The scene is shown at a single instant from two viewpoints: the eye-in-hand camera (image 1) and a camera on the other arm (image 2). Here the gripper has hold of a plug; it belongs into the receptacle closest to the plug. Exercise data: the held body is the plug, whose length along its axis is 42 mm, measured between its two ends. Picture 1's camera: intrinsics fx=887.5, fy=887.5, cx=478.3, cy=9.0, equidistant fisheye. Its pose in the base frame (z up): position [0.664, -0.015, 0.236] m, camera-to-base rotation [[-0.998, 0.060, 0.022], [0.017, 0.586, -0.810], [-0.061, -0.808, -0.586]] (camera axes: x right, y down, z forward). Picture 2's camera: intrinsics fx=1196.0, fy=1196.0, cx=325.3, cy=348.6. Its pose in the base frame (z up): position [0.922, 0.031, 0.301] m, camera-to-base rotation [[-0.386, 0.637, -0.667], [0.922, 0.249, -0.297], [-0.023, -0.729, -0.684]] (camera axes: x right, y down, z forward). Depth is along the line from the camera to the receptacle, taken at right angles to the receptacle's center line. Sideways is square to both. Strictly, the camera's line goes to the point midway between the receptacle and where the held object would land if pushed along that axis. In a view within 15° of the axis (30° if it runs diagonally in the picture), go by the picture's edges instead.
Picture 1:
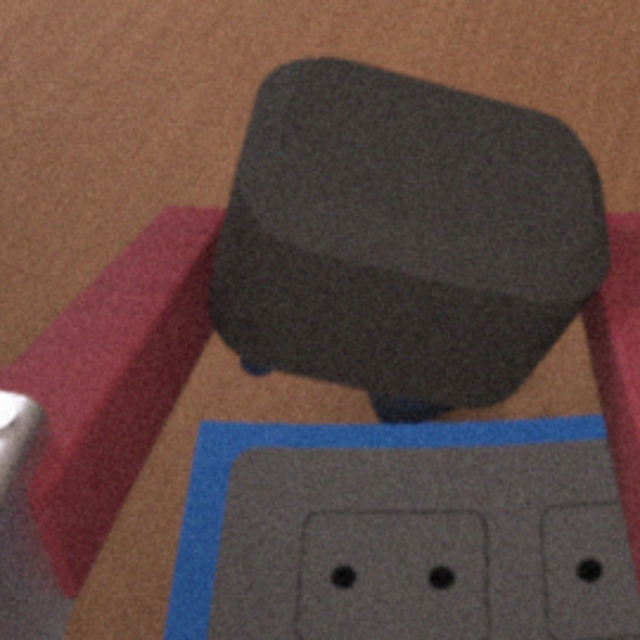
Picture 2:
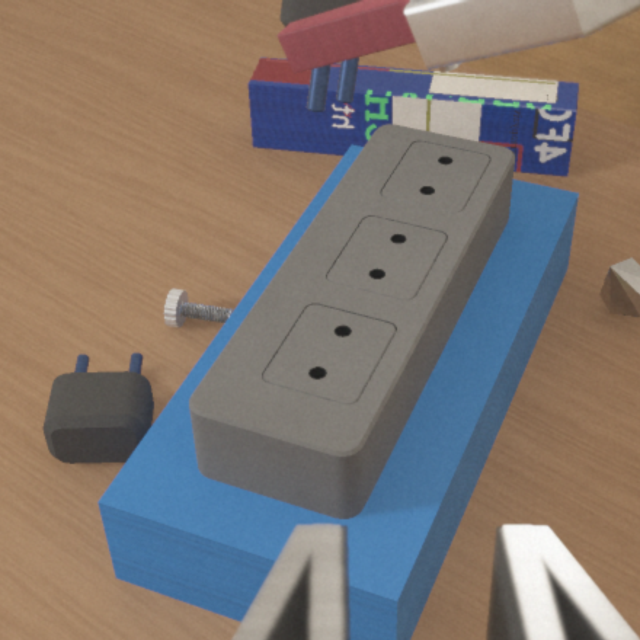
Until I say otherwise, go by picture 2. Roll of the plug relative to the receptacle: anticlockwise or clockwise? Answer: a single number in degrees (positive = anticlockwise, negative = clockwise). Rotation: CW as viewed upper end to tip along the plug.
-1.0
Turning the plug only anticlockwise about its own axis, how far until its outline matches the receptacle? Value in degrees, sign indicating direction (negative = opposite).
+1.0
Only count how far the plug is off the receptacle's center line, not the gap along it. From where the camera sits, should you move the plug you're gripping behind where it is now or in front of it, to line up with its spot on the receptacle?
In front
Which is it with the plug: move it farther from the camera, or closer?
Move it closer to the camera, 3.8 mm.
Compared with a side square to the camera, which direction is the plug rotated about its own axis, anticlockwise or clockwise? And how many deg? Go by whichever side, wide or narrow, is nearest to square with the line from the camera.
20.7 deg clockwise
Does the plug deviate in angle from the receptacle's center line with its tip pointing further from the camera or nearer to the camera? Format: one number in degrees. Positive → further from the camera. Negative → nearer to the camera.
-21.3
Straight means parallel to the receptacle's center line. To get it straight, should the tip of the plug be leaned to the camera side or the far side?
Lean it 21.3° to the far side.
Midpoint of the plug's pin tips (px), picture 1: (333, 380)
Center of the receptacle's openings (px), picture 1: (392, 578)
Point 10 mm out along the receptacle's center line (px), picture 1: (384, 562)
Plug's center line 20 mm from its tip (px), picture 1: (376, 293)
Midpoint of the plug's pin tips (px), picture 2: (330, 106)
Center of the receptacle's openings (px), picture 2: (330, 351)
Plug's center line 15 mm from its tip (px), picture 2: (338, 44)
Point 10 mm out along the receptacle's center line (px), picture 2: (329, 326)
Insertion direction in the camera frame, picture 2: [0.02, 0.73, 0.68]
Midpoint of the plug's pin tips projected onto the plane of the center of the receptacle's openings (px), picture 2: (335, 342)
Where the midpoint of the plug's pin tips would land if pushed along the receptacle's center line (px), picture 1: (413, 577)
